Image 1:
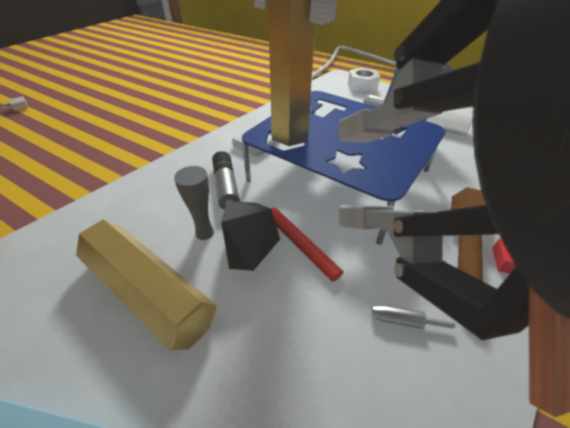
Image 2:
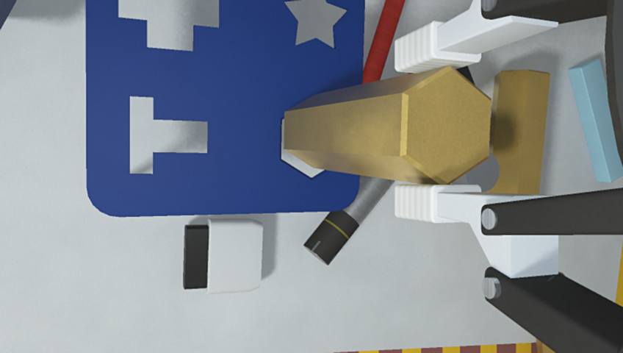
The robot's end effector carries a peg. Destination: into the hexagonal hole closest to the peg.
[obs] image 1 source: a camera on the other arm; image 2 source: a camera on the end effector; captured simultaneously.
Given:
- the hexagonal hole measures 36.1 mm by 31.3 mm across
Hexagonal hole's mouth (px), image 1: [285, 137]
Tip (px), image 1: [290, 136]
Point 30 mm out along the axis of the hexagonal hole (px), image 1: [286, 104]
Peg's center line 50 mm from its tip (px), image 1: [291, 76]
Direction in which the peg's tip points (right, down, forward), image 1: [0.00, 0.74, 0.68]
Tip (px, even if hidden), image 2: [313, 131]
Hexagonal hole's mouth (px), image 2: [313, 140]
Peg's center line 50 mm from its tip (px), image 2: [361, 129]
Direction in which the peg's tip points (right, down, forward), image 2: [-0.36, -0.07, 0.93]
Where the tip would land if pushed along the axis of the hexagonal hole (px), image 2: [311, 131]
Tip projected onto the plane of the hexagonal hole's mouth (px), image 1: [290, 138]

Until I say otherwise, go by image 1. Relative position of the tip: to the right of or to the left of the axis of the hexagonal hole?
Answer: Right

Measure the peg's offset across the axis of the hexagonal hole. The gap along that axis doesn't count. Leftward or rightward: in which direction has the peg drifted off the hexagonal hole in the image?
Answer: Rightward

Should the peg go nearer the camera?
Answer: No

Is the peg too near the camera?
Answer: Yes

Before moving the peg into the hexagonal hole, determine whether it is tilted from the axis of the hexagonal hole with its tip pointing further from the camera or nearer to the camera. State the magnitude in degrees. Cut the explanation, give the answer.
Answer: 0°

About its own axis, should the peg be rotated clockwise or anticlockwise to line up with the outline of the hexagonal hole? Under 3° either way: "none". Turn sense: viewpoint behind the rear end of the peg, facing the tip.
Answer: none
